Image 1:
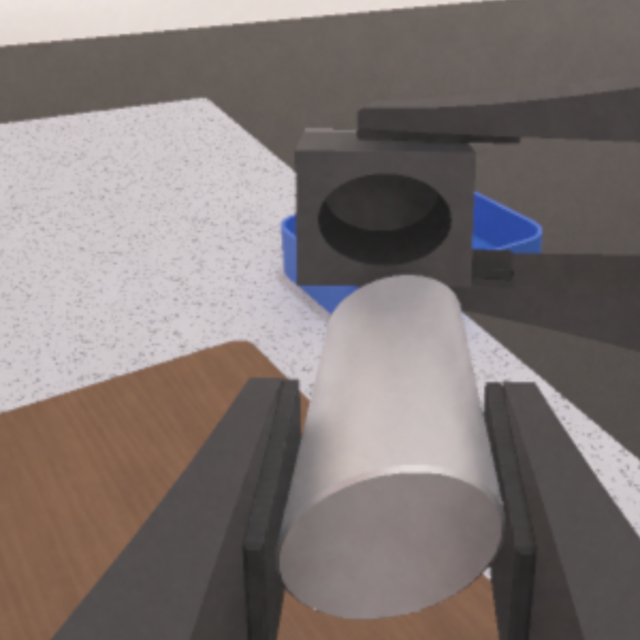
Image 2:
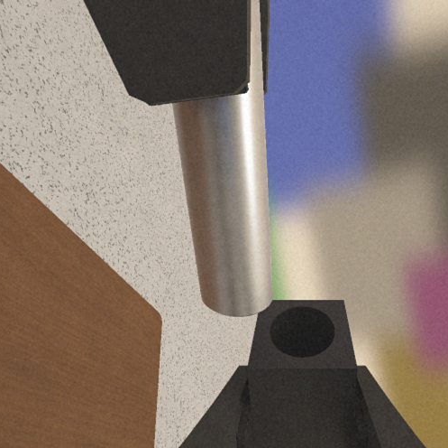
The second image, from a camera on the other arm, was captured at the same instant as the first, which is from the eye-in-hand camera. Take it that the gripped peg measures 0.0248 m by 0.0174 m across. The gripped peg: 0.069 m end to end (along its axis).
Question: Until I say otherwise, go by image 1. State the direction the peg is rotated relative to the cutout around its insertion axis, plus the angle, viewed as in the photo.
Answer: counterclockwise, 21°
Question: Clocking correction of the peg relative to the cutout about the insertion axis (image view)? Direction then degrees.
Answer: CW 21 deg
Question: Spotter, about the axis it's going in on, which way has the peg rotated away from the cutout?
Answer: Counterclockwise
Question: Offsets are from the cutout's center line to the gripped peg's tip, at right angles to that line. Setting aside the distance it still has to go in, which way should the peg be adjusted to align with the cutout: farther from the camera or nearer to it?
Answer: Nearer
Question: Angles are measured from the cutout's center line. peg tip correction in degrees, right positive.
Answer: -3
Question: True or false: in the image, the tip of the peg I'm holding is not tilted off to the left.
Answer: True
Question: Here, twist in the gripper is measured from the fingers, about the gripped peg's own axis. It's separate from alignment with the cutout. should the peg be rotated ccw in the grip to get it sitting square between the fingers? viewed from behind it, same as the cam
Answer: no
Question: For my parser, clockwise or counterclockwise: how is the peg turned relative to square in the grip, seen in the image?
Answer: counterclockwise
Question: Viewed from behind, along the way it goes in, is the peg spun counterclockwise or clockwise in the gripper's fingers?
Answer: counterclockwise
